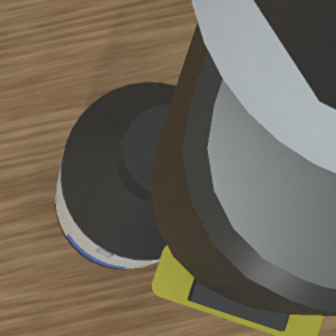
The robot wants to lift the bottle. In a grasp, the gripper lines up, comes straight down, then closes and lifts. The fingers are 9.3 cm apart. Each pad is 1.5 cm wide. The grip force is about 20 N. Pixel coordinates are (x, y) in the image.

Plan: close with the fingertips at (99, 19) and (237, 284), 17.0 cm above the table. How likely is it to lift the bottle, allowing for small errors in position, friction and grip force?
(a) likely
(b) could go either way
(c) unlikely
a
